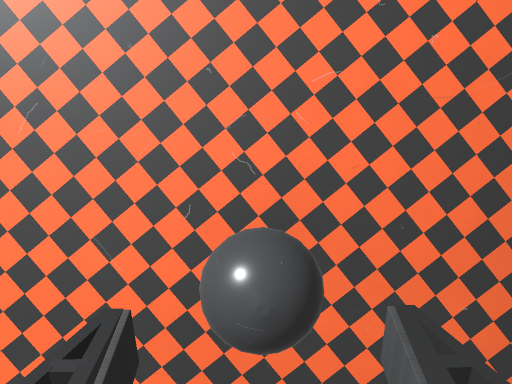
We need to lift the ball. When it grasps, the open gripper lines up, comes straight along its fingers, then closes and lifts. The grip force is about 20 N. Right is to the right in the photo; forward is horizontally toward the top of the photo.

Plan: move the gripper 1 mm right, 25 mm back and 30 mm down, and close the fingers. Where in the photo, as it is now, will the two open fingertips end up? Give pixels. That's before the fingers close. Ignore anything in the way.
[167, 375] and [359, 373]

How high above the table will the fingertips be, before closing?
14 mm

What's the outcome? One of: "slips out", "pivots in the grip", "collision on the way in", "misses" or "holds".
misses

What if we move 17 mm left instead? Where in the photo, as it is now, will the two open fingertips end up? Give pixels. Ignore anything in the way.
[63, 335] and [311, 332]

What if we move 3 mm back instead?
[135, 347] and [383, 344]

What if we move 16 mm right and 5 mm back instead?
[200, 356] and [447, 353]

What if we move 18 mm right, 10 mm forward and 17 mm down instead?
[214, 278] and [432, 275]
